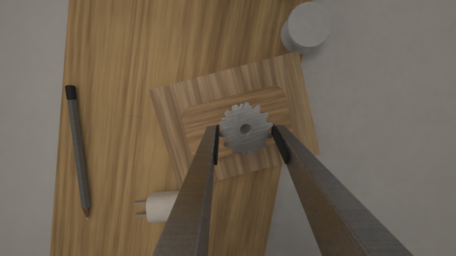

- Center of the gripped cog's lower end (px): x=244, y=128
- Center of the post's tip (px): x=242, y=125
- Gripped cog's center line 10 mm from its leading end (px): x=245, y=129
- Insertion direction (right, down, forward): [-0.01, -0.11, 0.99]
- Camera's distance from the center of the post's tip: 16.3 cm
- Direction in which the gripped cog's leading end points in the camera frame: [-0.01, -0.11, 0.99]

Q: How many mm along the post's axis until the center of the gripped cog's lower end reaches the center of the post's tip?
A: Unclear from nearly end-on: probably 5 to 22 mm. A side view would settle it.
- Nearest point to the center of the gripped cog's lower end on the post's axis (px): x=244, y=128
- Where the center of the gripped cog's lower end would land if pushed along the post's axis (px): x=242, y=125
